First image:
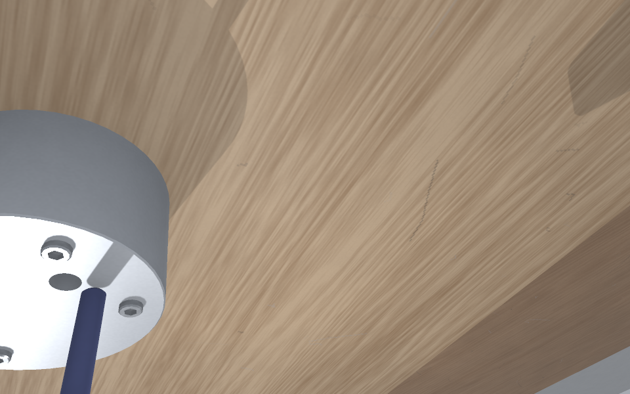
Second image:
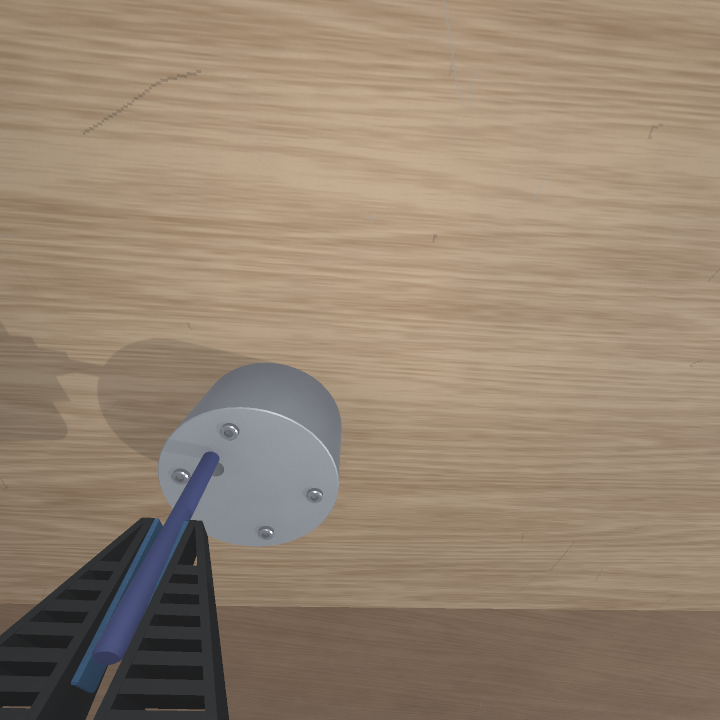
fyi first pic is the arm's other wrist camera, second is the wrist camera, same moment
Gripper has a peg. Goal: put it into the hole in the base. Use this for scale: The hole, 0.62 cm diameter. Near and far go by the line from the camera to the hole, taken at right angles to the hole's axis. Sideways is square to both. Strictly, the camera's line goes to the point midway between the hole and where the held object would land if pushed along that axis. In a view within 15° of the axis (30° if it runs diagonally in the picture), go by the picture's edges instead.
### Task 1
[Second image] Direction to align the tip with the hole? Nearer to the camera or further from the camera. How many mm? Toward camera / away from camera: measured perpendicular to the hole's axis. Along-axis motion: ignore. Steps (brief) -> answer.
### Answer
The second image: tip at (211, 456), hole at (214, 468)
The first image: tip at (94, 292), hole at (65, 282)
Let g be the gap along the axis, d the offset away from the second image's camera, and s the offset to the right in the second image
s ≈ -2.5 mm
In the second image it looks -2.8 mm out along the axis: 0.71 g + 0.7 d + 0.01 s = -2.8
In the first image it looks 1.5 mm out along the axis: 0.81 g - 0.29 d + 0.5 s = 1.5
Solving: g = 1.4 mm, d = -5.4 mm
So: 5.4 mm further

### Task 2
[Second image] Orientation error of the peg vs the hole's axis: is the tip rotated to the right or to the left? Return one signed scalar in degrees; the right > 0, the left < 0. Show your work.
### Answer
Tip at (211, 456)
50 mm back along its center line: (107, 655)
If it were straight, that would be at (92, 656)
The difference has a component of 13.2 px to the right
At about 6.4 px/mm, that's 13.2 / 6.4 = 2.1 mm
Its rear end leans asin(2.1 / 50) = 2° that way, so its tip points to the left
So: -2

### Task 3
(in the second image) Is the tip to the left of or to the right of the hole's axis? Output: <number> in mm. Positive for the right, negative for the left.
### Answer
-2.5
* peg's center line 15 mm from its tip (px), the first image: (81, 359)
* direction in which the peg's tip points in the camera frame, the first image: [-0.19, -0.72, 0.67]
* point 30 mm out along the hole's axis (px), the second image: (164, 557)
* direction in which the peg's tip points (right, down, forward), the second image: [-0.07, -0.39, 0.92]
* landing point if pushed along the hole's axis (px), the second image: (213, 453)
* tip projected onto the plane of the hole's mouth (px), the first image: (95, 286)

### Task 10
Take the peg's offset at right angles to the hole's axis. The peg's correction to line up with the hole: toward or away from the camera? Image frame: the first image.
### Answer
Toward
